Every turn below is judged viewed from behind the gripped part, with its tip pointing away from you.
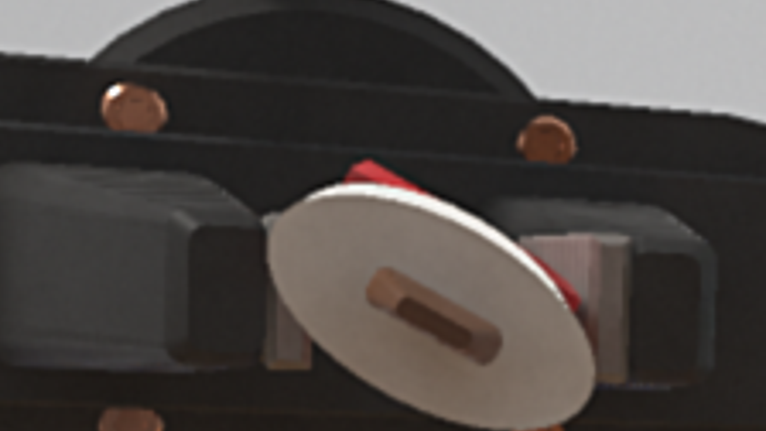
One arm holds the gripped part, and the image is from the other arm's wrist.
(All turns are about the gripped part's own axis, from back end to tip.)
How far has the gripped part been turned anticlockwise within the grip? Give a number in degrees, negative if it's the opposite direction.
27
